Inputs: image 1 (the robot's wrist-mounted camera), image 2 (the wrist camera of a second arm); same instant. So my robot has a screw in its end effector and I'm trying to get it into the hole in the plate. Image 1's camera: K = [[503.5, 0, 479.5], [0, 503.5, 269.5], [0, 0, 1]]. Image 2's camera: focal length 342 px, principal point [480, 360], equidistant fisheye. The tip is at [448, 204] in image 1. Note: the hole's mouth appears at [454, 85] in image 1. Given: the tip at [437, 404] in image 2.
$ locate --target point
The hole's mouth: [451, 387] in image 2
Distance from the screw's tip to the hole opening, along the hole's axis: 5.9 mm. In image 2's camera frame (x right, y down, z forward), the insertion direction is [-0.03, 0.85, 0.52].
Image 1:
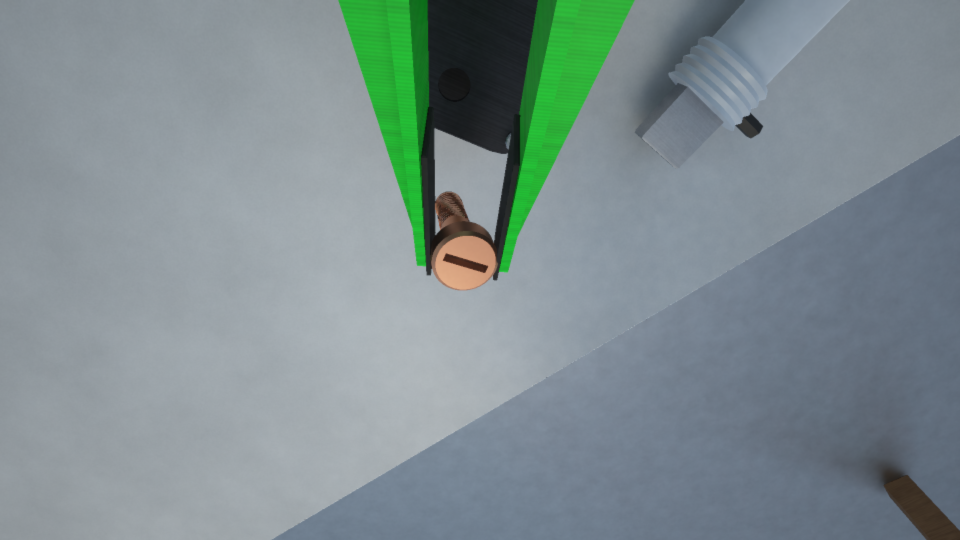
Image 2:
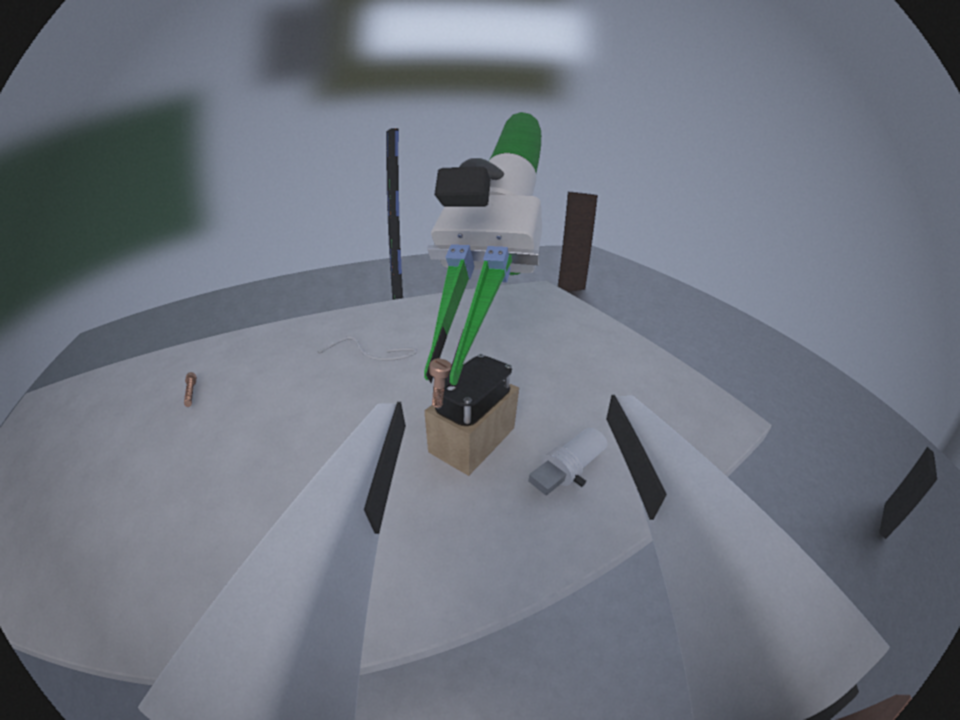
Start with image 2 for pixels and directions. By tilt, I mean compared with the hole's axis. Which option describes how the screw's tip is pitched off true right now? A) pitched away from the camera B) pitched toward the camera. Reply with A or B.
A
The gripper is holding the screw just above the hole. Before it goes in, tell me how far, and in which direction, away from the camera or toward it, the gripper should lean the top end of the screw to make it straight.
3 degrees, away from the camera
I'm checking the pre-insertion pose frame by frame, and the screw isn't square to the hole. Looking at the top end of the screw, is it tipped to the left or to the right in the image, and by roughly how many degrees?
To the right, about 6°
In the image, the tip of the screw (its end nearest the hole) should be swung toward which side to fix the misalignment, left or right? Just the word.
right
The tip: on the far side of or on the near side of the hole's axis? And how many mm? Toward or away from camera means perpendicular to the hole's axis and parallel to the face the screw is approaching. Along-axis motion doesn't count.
29.0 mm to the near side
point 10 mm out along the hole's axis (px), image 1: [454, 91]
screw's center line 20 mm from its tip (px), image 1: [457, 233]
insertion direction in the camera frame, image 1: [-0.04, -0.48, 0.88]
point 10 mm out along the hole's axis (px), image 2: [451, 377]
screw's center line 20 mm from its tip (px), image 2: [439, 382]
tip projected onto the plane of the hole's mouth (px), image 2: [437, 410]
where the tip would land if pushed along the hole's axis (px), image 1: [448, 196]
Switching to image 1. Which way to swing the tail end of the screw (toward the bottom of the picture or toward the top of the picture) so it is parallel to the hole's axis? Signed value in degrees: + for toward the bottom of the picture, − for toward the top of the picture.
-1
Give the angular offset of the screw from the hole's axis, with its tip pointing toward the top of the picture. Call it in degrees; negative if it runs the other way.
1
